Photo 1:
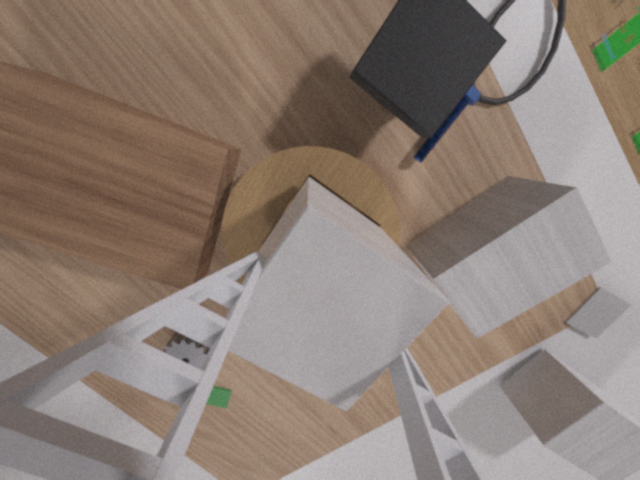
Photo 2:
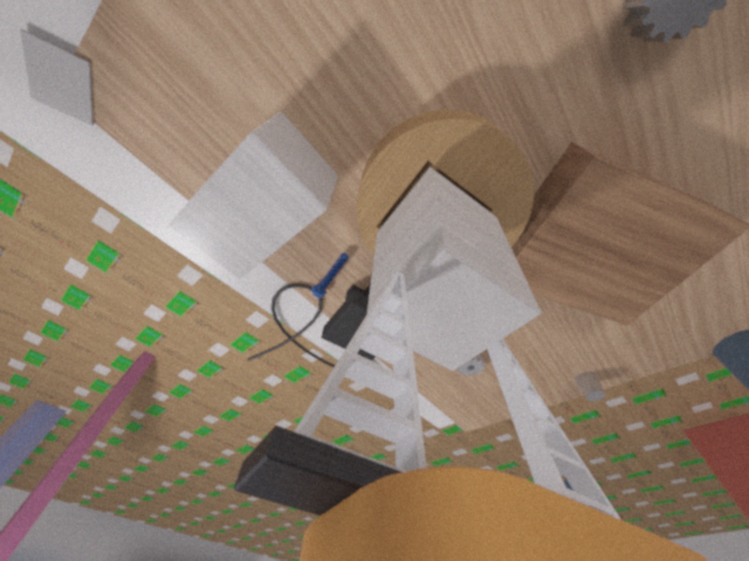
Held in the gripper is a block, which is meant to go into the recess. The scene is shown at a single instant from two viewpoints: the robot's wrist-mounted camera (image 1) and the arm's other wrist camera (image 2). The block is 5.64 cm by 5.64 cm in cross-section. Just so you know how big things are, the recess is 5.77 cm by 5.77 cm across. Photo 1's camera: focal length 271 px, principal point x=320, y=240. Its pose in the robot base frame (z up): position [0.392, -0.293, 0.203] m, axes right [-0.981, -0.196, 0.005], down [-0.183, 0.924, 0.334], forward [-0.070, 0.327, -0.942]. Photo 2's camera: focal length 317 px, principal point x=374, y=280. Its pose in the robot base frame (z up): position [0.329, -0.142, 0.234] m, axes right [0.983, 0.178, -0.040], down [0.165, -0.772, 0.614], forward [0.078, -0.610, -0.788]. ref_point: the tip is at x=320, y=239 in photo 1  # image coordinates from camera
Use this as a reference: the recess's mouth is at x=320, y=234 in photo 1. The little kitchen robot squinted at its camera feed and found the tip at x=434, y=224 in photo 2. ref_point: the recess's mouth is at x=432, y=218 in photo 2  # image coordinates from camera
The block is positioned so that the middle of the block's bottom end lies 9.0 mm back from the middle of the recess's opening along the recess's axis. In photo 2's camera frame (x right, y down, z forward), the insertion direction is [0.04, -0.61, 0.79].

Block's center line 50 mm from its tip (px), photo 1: x=323, y=272
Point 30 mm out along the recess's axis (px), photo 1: x=320, y=251
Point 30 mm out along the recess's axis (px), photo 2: x=437, y=240
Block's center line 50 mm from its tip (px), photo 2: x=441, y=269
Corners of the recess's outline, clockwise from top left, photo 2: x=427, y=160, x=493, y=209, x=436, y=265, x=375, y=227
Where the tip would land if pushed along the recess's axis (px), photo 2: x=433, y=218
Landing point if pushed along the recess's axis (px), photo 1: x=320, y=234

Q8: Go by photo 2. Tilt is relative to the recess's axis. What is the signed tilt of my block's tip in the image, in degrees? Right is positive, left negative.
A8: 2°

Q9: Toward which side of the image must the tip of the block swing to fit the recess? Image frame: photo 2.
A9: Left

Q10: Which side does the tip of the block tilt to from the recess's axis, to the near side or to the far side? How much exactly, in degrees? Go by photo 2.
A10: Near side, 1°

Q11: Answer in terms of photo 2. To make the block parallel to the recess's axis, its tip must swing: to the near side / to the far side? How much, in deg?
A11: Far side, 1°
